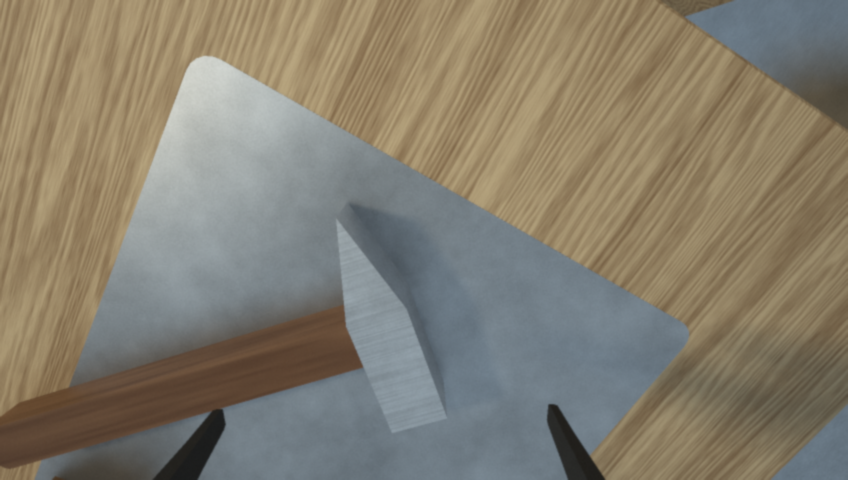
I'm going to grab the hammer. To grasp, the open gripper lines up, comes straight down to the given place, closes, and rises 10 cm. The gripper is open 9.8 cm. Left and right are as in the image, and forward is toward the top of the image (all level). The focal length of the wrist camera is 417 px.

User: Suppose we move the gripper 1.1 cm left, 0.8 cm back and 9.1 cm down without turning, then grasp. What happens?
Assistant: It's held firmly, and lifts cleanly.

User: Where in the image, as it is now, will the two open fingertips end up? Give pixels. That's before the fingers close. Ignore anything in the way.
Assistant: [283, 304] and [473, 302]

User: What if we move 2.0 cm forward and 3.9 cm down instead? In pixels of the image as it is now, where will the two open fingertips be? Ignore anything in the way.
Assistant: [261, 298] and [522, 295]
